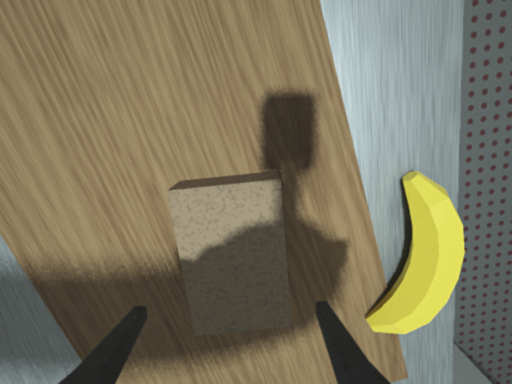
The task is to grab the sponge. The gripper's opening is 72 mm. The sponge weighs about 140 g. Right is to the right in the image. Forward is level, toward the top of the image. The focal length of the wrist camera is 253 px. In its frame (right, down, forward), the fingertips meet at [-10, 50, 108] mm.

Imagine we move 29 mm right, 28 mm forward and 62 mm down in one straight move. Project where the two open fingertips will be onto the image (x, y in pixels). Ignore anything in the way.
[226, 205] and [339, 203]

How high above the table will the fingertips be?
12 mm

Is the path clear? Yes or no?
No
